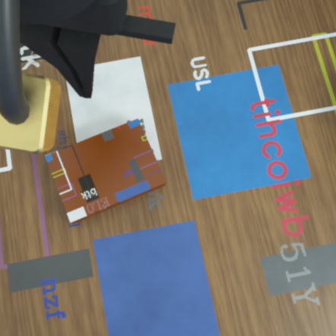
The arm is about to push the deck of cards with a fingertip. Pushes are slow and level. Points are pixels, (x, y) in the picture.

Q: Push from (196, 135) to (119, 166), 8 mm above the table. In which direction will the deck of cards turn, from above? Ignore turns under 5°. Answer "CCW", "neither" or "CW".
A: neither
